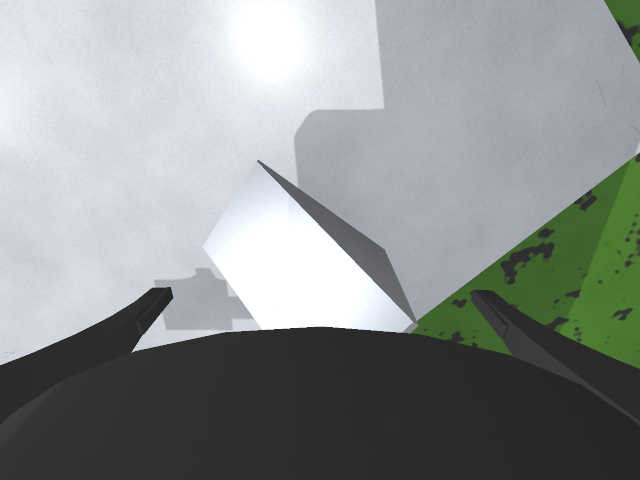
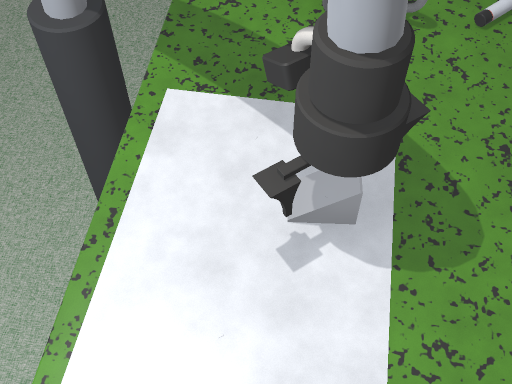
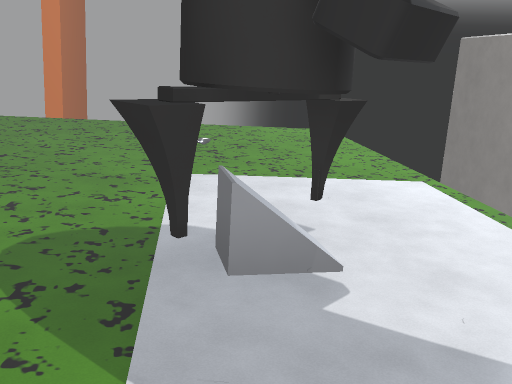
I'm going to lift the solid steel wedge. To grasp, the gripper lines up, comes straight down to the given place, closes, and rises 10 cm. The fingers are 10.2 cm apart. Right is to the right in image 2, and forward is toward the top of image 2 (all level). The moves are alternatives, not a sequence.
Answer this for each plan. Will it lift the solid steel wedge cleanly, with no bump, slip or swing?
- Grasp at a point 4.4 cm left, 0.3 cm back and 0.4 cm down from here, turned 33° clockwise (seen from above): No
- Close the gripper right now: No
